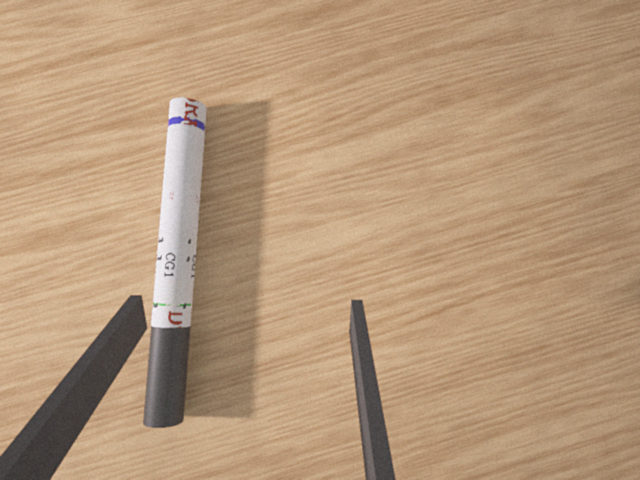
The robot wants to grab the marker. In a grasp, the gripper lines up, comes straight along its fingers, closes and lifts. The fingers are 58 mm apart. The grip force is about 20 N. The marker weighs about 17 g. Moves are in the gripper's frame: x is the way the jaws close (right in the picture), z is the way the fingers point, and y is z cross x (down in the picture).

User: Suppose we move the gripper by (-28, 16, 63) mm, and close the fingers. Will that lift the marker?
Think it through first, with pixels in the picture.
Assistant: Open fingertips: (142, 260) and (273, 263)
Their height above the table: 8 mm
Way in: clear.
The fingers overlap it by 12 mm from their tips.
Width at the pads: 15 mm
Once gripped, the pads press on it about 5° from head-on.
Weight: about 17 g
Center of mass: (176, 257)
The pads can hold that.
Answer: Yes
